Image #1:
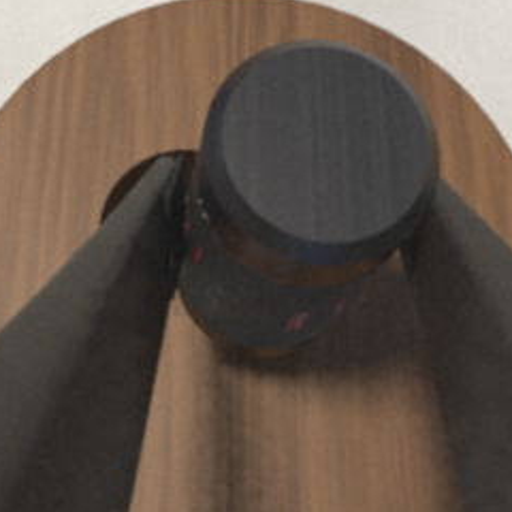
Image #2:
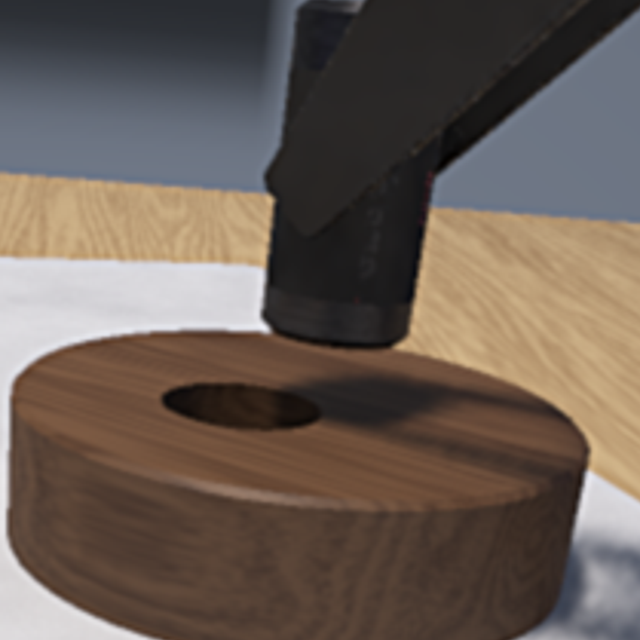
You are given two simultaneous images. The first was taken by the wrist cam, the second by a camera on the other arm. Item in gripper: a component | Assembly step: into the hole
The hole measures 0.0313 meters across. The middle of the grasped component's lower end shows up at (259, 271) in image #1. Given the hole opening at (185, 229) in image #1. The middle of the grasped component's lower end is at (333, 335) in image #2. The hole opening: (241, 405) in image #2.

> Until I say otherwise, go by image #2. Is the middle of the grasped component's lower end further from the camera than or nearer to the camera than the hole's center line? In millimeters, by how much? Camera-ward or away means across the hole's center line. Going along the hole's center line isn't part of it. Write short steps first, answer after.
Image #2: lower end at (333, 335), hole at (241, 405)
Image #1: lower end at (259, 271), hole at (185, 229)
Let g be the gap along the axis, d the offset away from image #2's camera, and s the offset to the right in image #2
s ≈ 15.8 mm
In image #2 it looks 14.8 mm out along the axis: 0.96 g + 0.28 d - 0.01 s = 14.8
In image #1 it looks 13.1 mm across the axis (right is positive): 0.82 d + 0.57 s = 13.1
Solving: g = 14.1 mm, d = 5.0 mm
Answer: Further, 5.0 mm
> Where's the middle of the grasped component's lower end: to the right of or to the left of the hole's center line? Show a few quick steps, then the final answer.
Lower end at (333, 335), hole at (241, 405)
Gap along the axis ≈ 14.1 mm
Pushed straight in, it lands at (324, 406)
Its miss has a component of 81.9 px to the right
Scale that way ≈ 5.19 px/mm
Offset = 81.9 / 5.19 = 15.8 mm
Answer: Right
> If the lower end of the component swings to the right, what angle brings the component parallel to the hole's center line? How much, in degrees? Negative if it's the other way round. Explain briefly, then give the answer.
Lower end at (333, 335)
20 mm back along its center line: (348, 227)
If it were straight, that would be at (346, 228)
The difference has a component of 1.3 px to the right
At about 5.45 px/mm, that's 1.3 / 5.45 = 0.2 mm
Its top leans asin(0.2 / 20) = 1° that way, so its lower end points to the left
Answer: 1
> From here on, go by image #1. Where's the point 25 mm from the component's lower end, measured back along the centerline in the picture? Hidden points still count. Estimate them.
(282, 225)
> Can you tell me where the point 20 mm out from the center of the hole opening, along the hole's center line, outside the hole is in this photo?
(189, 193)
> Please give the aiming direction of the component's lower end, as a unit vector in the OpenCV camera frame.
[-0.15, 0.46, 0.87]
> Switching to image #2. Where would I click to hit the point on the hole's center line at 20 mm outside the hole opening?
(252, 301)
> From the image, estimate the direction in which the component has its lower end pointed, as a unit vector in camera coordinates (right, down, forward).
[-0.10, 0.92, 0.37]
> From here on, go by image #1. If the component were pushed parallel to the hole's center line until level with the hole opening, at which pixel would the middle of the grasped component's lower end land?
(252, 291)
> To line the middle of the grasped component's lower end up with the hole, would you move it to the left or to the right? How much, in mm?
Left, 14.3 mm
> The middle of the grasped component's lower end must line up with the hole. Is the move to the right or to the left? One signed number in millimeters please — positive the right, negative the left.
-14.3
